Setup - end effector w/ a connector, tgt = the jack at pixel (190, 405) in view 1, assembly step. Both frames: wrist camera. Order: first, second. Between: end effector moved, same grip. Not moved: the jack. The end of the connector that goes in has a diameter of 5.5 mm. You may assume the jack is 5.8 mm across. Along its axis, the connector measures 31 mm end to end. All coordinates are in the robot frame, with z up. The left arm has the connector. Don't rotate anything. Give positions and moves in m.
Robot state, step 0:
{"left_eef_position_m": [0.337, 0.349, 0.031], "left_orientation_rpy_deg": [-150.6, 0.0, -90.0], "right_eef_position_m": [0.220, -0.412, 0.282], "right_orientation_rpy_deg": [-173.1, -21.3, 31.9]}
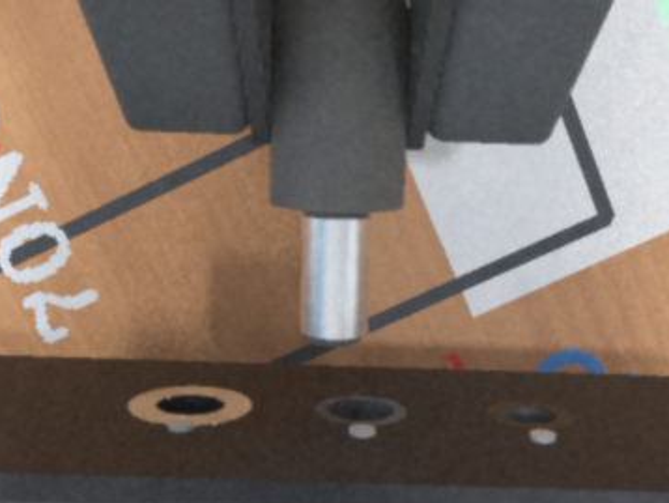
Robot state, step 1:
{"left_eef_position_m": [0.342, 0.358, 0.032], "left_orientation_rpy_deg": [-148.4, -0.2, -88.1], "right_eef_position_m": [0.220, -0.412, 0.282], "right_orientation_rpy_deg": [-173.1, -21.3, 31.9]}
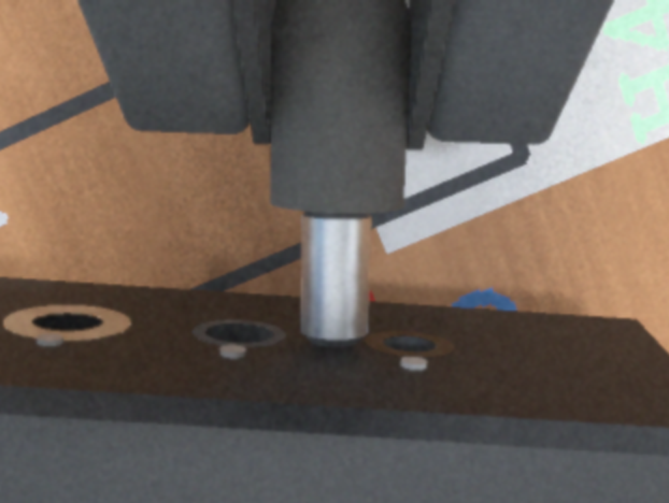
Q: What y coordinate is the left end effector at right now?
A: 0.358
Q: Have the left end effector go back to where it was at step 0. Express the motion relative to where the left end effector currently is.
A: [-0.005, -0.009, -0.001]
